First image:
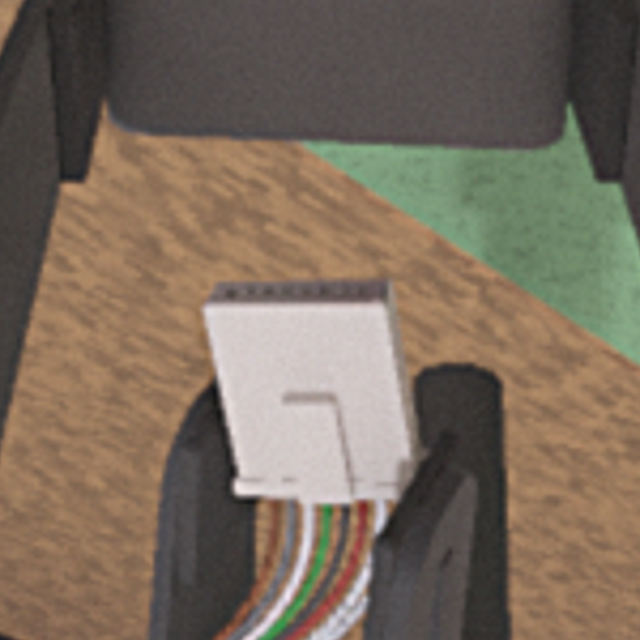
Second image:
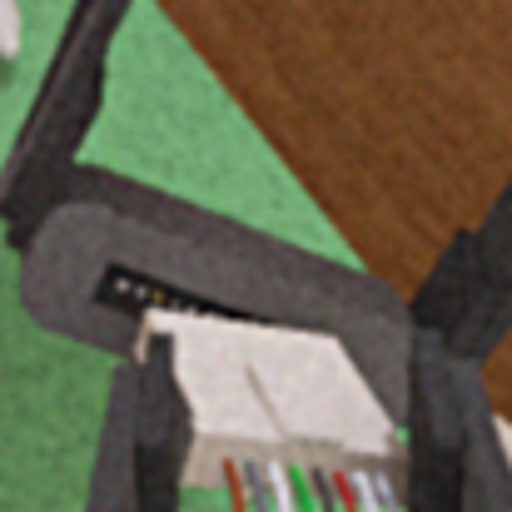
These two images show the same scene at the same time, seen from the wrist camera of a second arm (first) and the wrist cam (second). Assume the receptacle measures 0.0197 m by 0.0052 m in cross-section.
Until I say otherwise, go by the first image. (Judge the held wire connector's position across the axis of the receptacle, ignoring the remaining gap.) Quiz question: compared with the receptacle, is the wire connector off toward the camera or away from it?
Toward it
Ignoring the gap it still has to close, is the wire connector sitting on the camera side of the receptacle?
Yes
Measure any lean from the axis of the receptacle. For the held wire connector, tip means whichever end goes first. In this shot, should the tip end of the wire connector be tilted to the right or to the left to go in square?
It should be tilted to the right.
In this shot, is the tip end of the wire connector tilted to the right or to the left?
It's tilted to the left.
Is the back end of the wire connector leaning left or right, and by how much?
Right, 10°
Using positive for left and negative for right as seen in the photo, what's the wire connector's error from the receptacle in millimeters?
-2 mm
